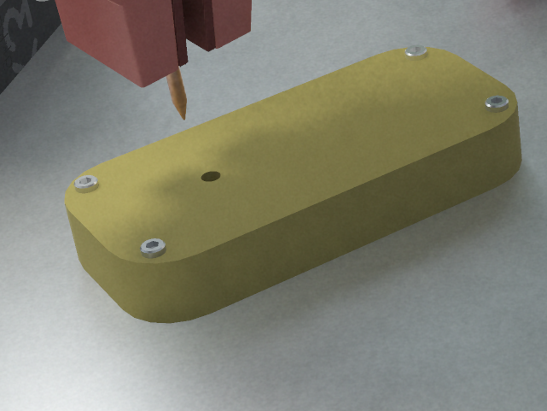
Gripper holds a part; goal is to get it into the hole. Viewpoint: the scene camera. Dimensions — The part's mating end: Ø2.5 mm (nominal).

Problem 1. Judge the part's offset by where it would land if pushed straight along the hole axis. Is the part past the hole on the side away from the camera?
Yes
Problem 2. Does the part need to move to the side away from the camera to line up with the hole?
No
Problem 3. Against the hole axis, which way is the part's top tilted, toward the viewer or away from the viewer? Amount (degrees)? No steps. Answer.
Toward, 2°
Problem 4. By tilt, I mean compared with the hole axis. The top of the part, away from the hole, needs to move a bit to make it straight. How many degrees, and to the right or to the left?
2° to the right
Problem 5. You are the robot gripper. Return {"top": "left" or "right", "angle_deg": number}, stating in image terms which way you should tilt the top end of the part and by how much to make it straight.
{"top": "right", "angle_deg": 2}
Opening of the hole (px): (210, 176)
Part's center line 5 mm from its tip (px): (177, 93)
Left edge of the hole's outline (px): (201, 178)
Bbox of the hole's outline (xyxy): [201, 171, 220, 181]
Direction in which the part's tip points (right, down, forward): [0.13, 0.79, 0.60]
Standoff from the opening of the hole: 10.8 mm
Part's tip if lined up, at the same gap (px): (199, 120)
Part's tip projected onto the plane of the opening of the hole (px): (195, 175)
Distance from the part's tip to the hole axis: 2.8 mm
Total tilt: 2°
